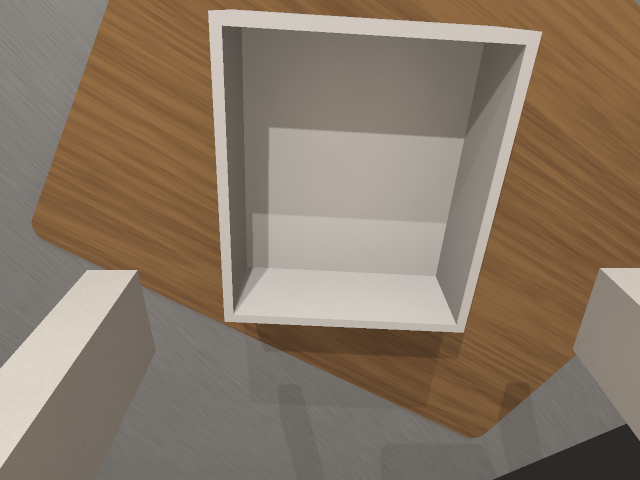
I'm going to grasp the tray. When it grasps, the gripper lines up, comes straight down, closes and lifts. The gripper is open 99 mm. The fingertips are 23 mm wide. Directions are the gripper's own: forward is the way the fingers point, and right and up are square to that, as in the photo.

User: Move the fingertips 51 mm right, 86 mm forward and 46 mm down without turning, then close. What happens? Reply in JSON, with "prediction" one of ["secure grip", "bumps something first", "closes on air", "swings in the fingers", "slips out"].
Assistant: {"prediction": "secure grip"}

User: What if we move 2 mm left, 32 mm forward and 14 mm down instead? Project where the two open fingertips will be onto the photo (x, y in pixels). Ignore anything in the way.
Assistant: [188, 283] and [509, 282]
